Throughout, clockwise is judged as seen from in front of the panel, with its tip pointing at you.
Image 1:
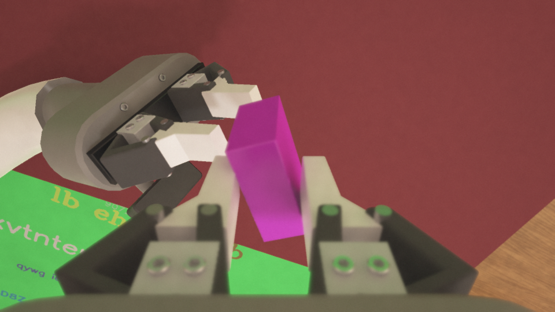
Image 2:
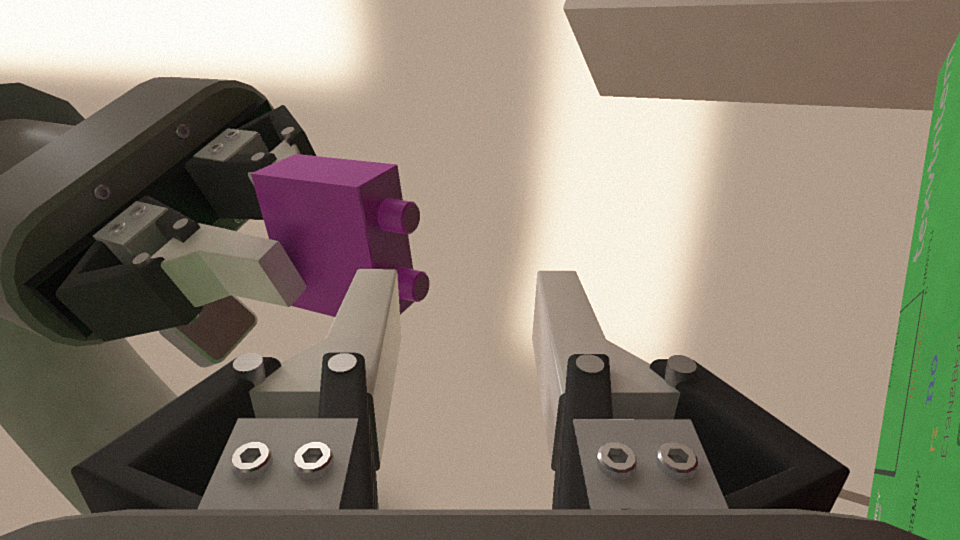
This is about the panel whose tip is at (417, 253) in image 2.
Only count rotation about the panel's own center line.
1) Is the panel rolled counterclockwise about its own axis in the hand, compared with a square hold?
no
